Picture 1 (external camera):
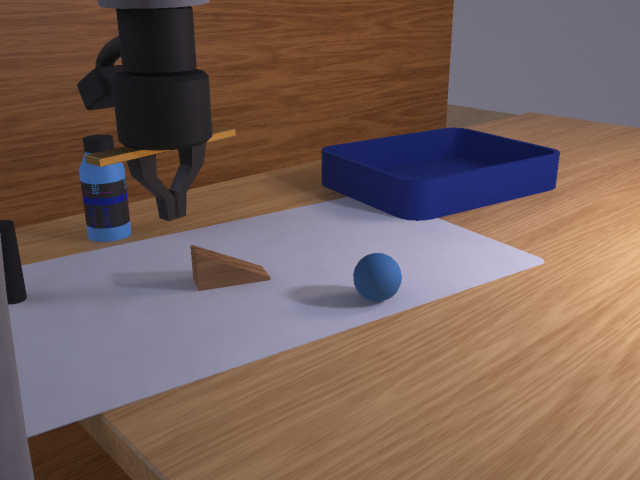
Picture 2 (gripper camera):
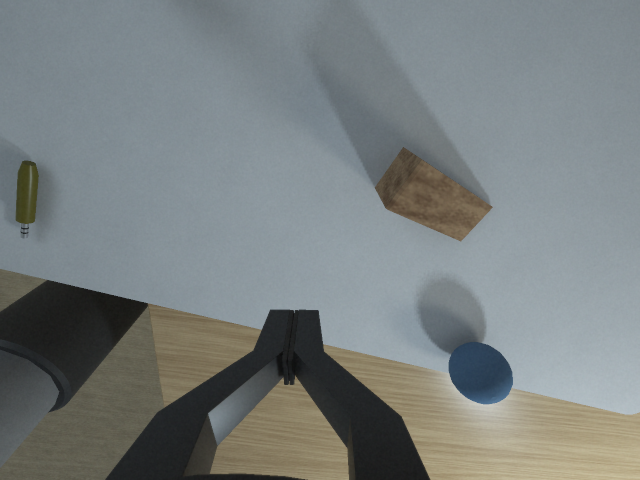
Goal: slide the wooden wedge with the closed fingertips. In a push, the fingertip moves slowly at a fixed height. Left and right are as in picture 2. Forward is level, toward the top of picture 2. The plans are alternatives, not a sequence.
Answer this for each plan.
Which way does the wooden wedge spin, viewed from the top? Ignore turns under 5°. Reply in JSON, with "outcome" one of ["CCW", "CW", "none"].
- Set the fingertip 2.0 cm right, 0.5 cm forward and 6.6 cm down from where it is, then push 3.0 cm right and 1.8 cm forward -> {"outcome": "CW"}
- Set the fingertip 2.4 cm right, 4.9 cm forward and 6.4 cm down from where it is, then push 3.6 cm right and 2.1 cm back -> {"outcome": "none"}
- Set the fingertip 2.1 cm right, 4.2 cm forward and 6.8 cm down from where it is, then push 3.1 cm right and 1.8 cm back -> {"outcome": "CCW"}
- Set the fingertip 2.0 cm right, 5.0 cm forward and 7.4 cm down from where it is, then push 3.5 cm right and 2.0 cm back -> {"outcome": "none"}
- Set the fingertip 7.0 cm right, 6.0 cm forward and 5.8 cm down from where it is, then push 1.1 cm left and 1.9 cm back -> {"outcome": "CCW"}
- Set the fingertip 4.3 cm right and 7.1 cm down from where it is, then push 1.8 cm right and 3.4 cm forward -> {"outcome": "CW"}
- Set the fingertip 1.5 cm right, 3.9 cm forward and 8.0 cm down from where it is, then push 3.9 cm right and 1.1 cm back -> {"outcome": "none"}
